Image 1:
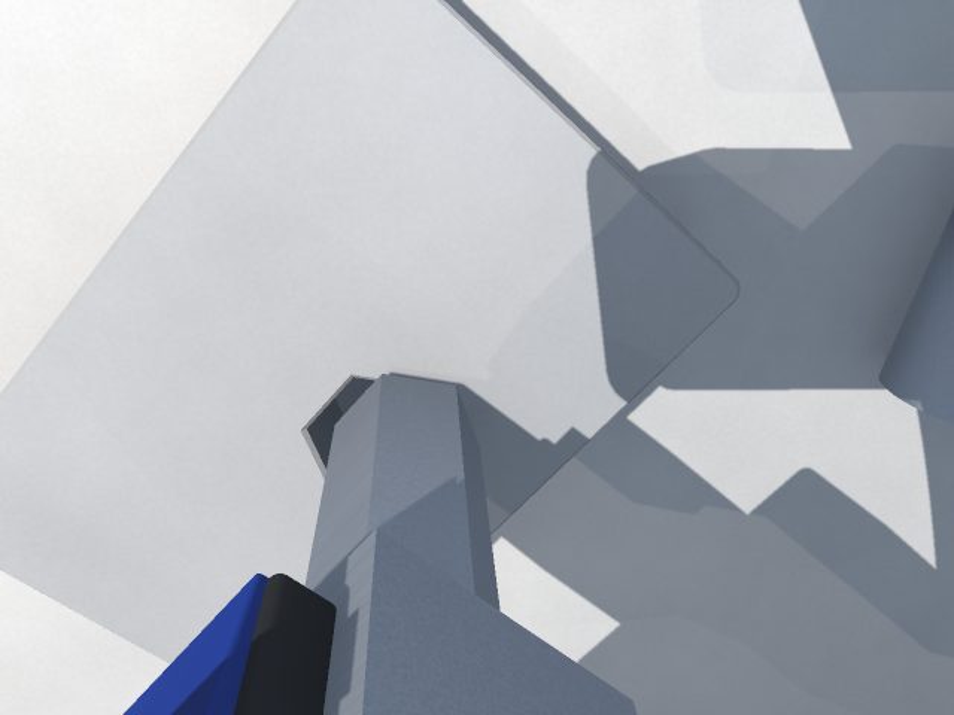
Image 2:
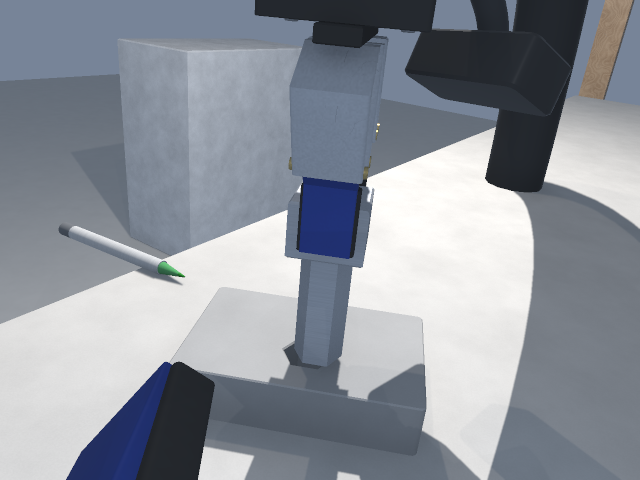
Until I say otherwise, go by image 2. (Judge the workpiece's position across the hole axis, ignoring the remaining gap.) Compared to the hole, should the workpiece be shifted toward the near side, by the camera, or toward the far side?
Toward the far side, 2.2 mm.

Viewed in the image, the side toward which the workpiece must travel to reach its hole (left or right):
Left

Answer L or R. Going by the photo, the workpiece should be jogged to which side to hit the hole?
L

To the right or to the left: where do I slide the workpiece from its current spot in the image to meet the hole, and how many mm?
To the left, 4.9 mm
